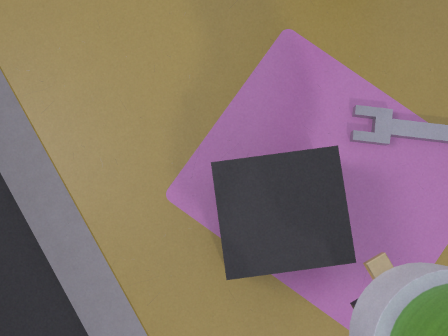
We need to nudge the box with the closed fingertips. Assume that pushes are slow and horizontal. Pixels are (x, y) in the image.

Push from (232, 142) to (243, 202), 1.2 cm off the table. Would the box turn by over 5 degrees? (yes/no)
yes
